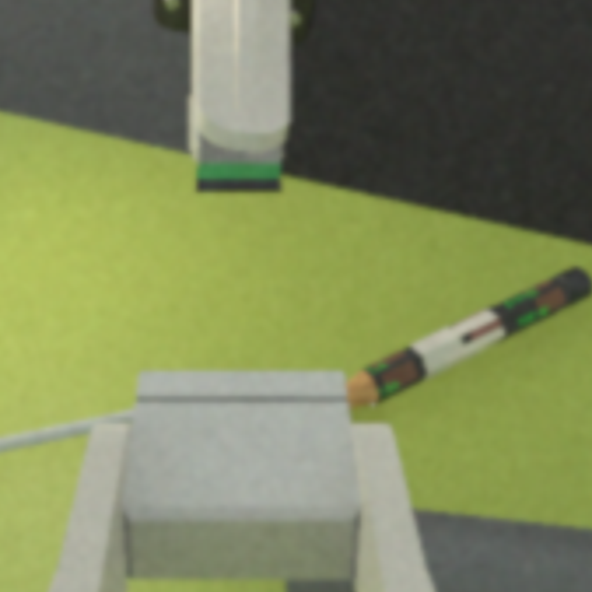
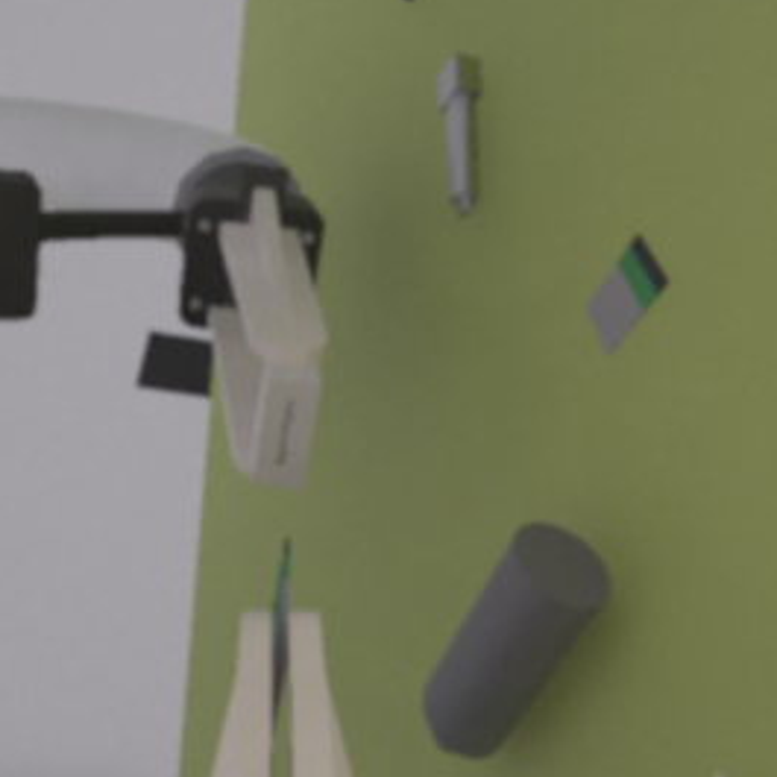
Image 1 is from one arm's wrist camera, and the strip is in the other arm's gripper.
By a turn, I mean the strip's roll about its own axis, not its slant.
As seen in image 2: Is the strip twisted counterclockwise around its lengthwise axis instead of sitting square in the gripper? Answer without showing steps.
No
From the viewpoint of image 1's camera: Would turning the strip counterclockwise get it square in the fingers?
No
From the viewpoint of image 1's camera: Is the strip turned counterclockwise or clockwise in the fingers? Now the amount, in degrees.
9° counterclockwise
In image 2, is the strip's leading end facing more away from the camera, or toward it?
Away
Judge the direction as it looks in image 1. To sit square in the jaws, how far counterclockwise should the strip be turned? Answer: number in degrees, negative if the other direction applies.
-9
